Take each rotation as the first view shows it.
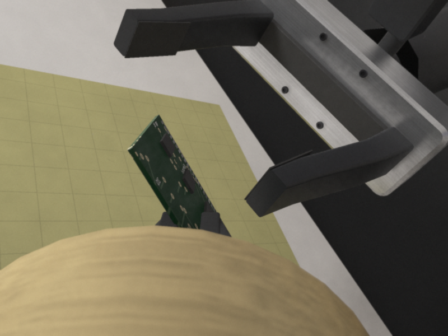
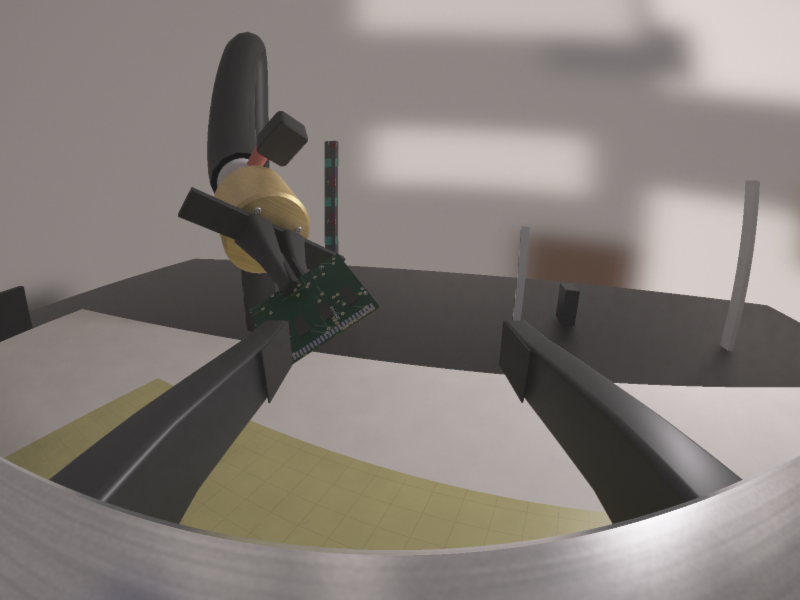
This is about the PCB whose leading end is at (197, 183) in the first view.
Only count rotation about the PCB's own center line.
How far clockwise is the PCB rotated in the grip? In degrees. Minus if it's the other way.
-30
